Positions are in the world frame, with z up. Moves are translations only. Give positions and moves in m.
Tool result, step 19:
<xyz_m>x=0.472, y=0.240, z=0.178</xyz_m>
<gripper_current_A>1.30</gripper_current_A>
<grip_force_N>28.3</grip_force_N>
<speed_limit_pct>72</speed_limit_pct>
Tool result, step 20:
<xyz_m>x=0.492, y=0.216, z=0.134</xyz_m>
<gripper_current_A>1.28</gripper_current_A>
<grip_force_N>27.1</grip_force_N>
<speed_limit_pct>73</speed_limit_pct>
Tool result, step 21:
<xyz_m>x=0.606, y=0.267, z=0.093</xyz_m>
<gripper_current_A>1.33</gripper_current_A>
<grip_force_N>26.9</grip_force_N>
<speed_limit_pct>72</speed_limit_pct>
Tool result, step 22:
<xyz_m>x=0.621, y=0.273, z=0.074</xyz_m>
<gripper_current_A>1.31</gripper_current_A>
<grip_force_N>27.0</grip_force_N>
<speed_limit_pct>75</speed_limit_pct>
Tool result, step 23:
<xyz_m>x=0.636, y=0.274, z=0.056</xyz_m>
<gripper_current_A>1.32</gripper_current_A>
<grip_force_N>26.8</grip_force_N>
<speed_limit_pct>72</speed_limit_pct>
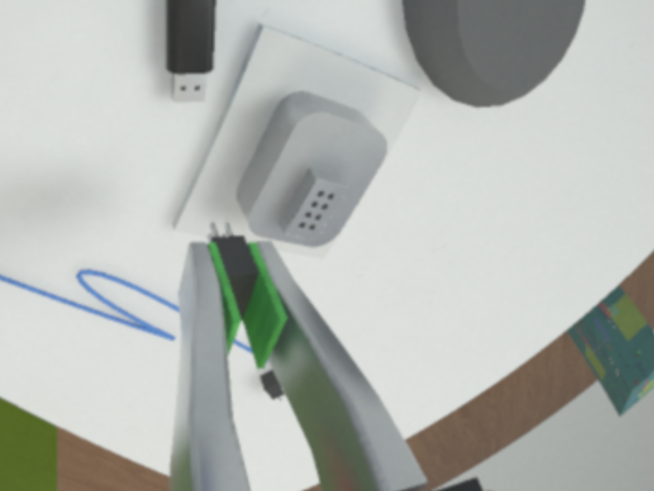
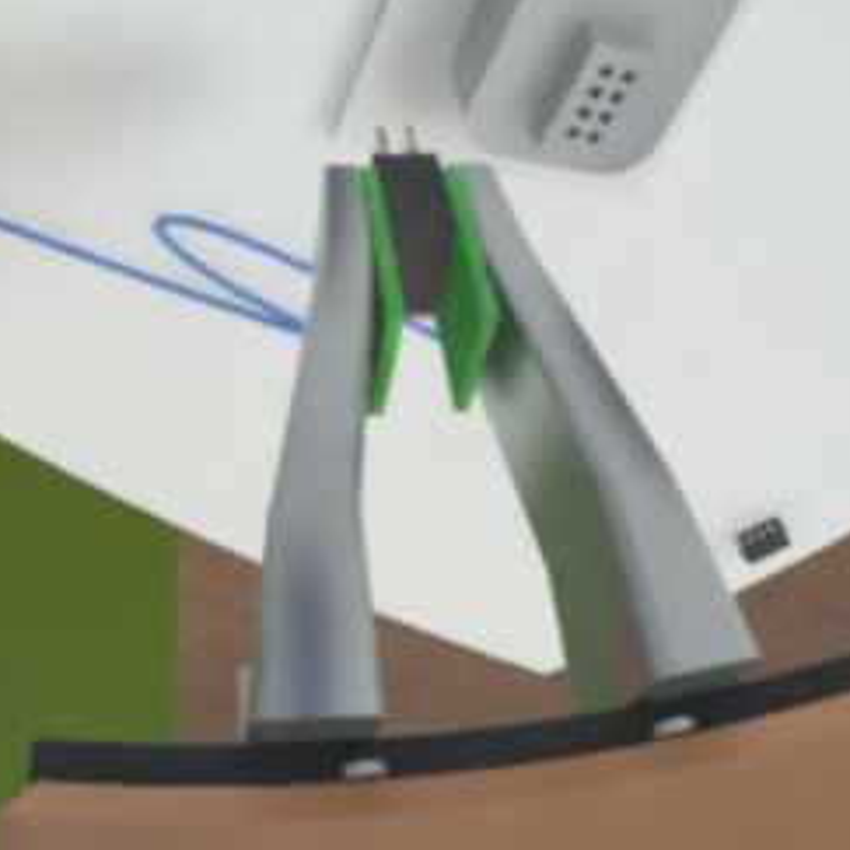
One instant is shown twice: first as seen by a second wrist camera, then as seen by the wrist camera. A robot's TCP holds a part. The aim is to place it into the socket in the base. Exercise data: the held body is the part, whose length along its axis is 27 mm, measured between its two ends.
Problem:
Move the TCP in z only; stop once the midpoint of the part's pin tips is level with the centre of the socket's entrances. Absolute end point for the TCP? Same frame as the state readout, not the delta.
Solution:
x=0.636, y=0.274, z=0.044

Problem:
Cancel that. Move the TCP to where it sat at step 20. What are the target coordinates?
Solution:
x=0.492, y=0.216, z=0.134
